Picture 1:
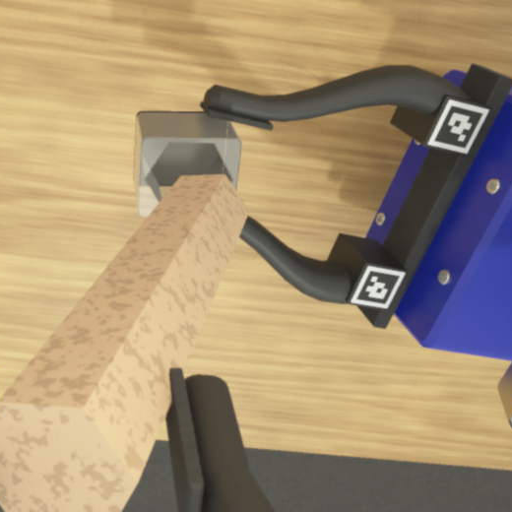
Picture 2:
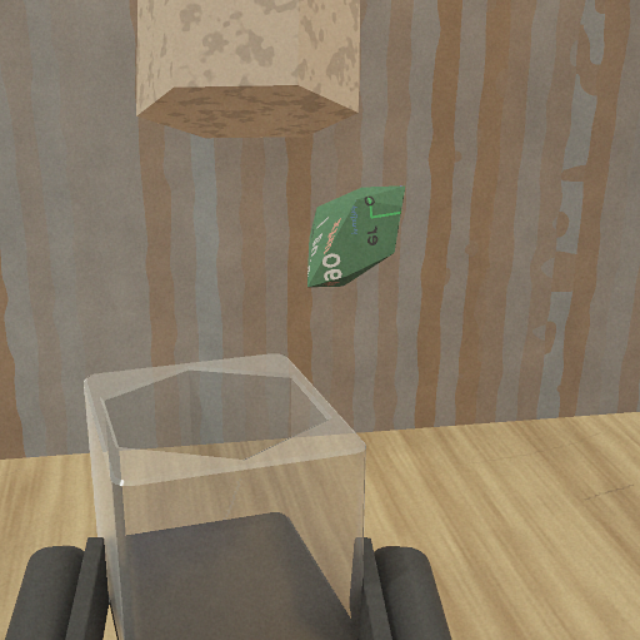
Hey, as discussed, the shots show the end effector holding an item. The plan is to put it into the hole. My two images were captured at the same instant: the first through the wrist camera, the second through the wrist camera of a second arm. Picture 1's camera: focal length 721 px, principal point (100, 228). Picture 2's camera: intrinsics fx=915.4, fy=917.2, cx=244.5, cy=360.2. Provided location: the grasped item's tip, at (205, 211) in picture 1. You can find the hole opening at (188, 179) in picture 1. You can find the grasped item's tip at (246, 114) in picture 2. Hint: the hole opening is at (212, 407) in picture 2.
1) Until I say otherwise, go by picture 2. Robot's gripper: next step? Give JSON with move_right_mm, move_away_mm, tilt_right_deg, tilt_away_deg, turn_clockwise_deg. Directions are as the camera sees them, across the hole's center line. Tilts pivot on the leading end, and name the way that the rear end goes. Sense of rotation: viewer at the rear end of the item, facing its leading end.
{"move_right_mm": -4.5, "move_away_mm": -1.1, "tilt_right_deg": -2, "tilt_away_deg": -20, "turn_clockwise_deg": 9}
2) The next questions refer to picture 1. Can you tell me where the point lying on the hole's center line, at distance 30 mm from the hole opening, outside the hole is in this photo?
(203, 225)
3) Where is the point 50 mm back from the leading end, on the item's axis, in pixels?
(159, 289)
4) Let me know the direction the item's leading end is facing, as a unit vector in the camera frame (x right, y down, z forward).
[0.31, -0.32, 0.90]
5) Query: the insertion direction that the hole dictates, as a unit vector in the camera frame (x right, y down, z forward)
[-0.02, -0.46, 0.89]
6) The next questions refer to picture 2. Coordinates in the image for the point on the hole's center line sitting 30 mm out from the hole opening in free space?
(201, 129)
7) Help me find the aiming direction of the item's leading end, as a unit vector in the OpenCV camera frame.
[-0.01, 1.00, 0.01]
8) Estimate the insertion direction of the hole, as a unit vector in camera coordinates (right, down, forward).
[0.02, 0.94, 0.35]
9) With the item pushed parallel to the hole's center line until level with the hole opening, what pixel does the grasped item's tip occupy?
(252, 402)
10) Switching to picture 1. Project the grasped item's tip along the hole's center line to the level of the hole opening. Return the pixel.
(190, 165)
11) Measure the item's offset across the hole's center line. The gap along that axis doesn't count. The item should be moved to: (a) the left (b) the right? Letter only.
a
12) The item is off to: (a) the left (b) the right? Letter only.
b
